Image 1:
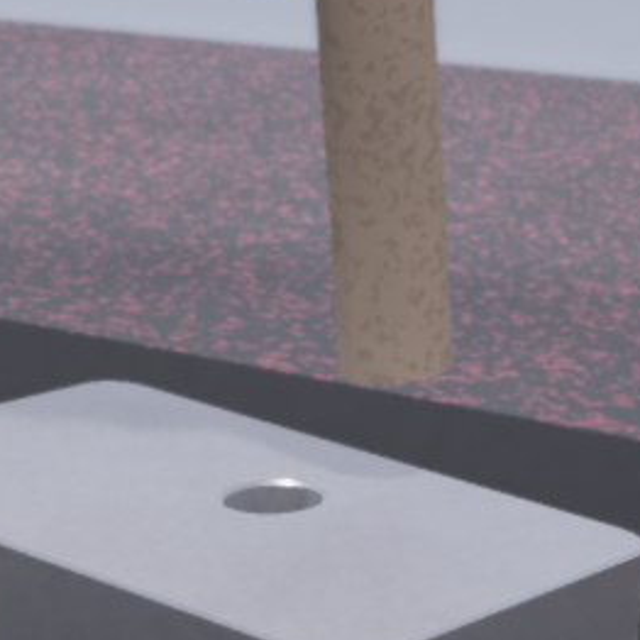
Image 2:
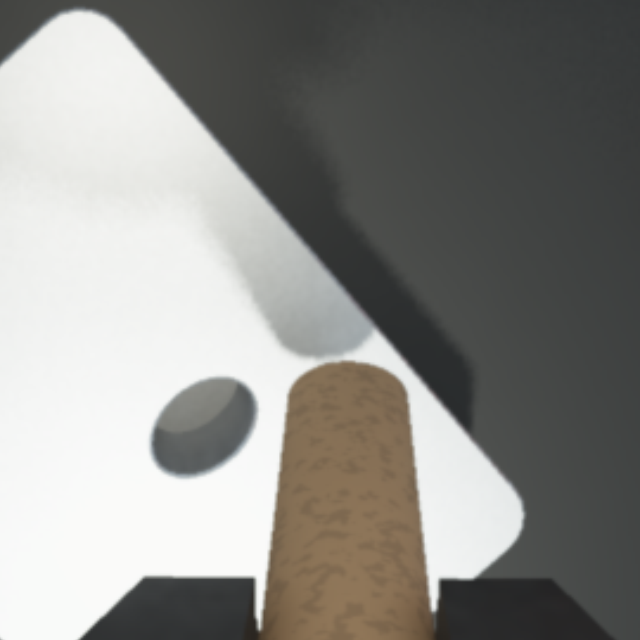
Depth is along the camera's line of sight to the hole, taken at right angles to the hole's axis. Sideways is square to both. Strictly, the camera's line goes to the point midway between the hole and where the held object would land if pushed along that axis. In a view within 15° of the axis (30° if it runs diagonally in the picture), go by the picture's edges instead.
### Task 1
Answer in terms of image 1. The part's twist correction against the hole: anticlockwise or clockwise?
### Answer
The twist correction is anticlockwise.
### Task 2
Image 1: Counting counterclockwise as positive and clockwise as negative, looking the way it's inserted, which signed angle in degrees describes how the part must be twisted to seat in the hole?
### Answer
40°
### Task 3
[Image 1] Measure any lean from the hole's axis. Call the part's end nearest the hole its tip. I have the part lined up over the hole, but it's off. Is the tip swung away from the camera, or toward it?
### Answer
Away from the camera.
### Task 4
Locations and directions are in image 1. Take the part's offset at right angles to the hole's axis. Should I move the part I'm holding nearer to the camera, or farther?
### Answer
I should move it nearer.
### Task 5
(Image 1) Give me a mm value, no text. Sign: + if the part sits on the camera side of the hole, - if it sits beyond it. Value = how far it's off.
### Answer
-7.3
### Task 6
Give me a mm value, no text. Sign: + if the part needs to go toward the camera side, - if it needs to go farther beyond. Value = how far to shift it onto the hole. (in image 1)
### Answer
7.3
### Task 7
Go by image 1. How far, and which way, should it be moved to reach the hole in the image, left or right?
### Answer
10.0 mm left
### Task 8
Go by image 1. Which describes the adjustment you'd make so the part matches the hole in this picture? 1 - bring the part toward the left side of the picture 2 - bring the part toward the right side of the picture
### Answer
1
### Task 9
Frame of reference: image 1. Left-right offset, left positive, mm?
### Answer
-10.0 mm
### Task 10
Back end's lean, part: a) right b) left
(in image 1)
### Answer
b
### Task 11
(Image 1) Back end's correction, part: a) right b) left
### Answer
a
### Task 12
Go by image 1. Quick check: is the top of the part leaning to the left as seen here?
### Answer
Yes.
